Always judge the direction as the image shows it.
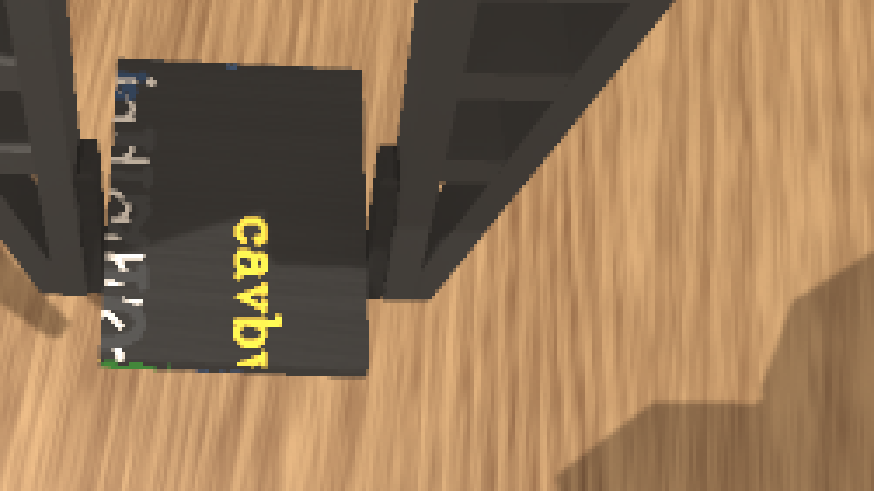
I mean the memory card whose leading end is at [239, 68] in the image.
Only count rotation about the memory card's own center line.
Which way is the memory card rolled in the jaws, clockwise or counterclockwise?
clockwise
